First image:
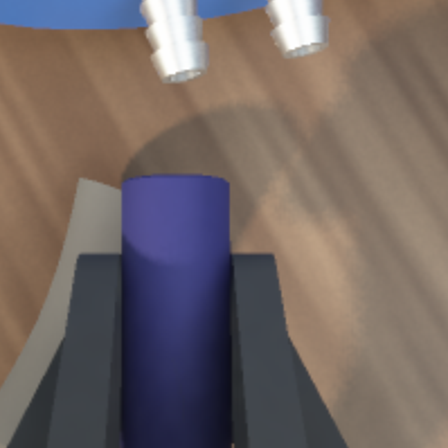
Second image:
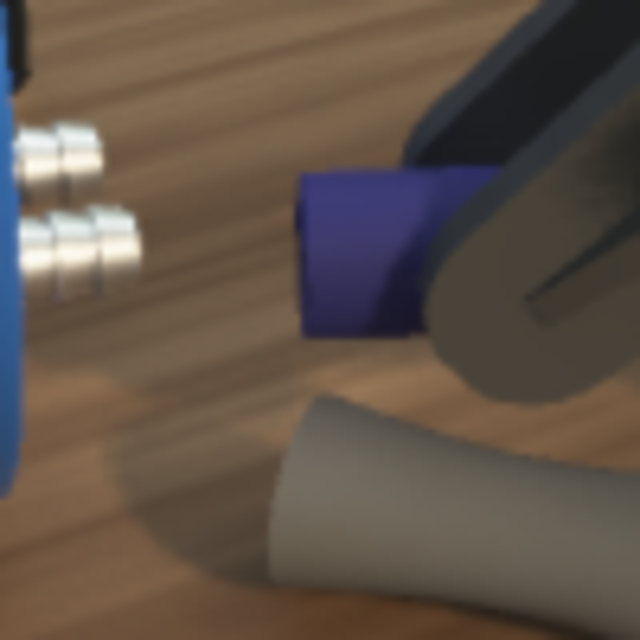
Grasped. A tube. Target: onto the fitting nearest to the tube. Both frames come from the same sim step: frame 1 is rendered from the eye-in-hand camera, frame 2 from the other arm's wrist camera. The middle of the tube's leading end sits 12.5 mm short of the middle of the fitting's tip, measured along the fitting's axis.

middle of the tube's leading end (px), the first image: (175, 182)
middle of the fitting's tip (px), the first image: (184, 76)
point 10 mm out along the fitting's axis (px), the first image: (202, 155)
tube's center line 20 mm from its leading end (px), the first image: (176, 349)
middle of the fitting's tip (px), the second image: (132, 247)
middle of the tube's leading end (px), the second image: (300, 256)
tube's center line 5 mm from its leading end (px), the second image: (364, 254)
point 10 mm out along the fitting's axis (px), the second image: (257, 232)
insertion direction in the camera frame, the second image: [-0.97, 0.14, -0.20]
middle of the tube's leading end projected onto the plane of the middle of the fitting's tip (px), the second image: (143, 275)
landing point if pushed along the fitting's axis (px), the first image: (154, 83)
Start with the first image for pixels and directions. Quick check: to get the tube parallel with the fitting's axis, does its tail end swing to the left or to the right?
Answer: right
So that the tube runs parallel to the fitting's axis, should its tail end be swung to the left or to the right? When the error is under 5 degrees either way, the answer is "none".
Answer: right
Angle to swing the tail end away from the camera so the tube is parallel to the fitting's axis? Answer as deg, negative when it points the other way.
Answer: 1
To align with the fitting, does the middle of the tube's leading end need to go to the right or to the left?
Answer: right
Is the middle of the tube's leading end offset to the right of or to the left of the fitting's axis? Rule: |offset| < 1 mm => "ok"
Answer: left
